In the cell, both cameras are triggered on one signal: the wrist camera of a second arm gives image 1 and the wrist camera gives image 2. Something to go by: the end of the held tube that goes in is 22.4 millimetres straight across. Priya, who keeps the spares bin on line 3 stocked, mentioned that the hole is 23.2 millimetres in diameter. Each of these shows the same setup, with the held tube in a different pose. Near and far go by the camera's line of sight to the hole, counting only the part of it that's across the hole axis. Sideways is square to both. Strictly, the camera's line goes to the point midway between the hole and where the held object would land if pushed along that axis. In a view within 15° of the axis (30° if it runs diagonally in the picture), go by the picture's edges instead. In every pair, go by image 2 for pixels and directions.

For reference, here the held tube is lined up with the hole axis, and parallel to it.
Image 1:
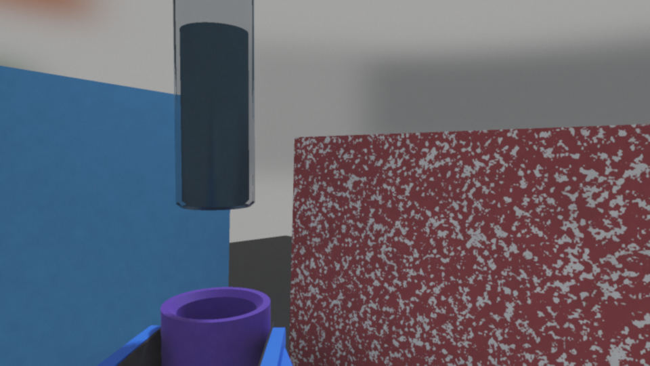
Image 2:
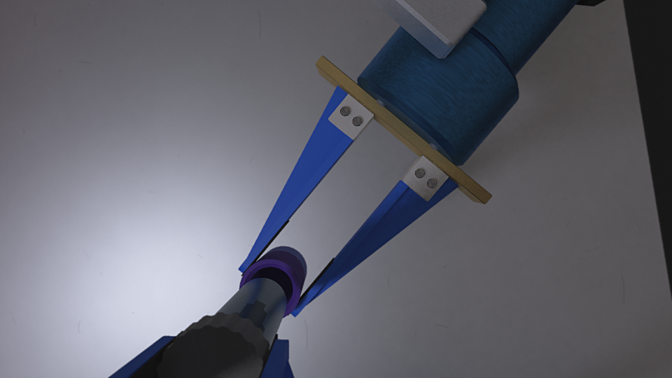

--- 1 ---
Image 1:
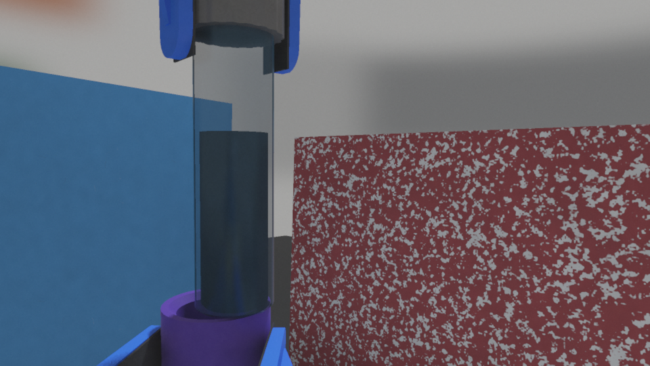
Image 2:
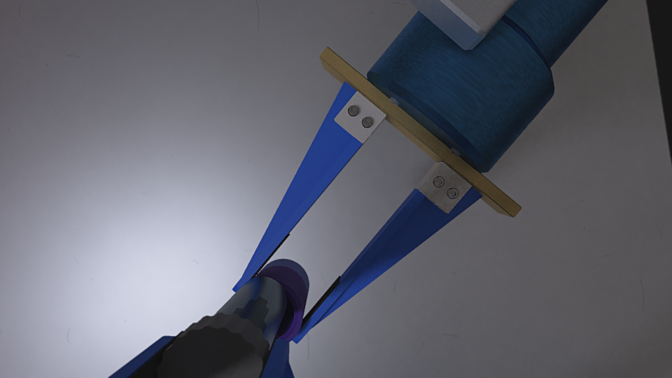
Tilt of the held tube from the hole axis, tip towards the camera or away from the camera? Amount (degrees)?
0 degrees
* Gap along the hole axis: 0 mm
